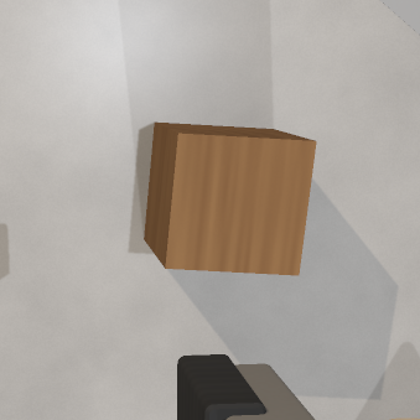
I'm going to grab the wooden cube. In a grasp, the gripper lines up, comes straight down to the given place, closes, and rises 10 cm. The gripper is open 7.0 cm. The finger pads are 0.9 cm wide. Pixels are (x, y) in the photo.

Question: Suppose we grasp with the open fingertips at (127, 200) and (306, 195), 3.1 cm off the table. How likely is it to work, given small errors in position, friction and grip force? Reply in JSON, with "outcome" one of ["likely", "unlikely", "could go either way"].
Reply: {"outcome": "likely"}
